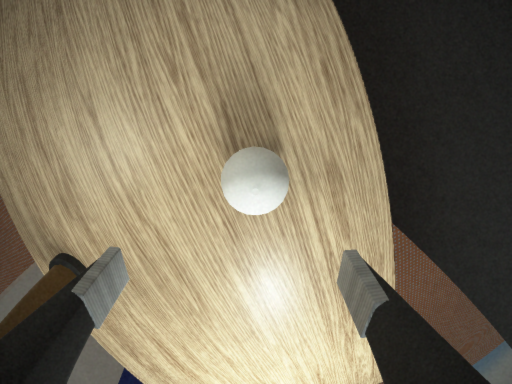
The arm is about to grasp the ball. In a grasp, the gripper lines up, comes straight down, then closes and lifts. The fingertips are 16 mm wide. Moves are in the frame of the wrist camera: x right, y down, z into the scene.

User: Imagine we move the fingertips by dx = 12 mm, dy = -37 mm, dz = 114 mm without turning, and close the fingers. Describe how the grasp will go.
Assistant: It slips out of the fingers as they lift.

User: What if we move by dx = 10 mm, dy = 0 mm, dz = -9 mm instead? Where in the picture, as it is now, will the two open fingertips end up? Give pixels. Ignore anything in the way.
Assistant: [133, 271] and [367, 271]

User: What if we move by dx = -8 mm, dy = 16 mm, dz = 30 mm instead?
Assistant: [140, 274] and [307, 278]
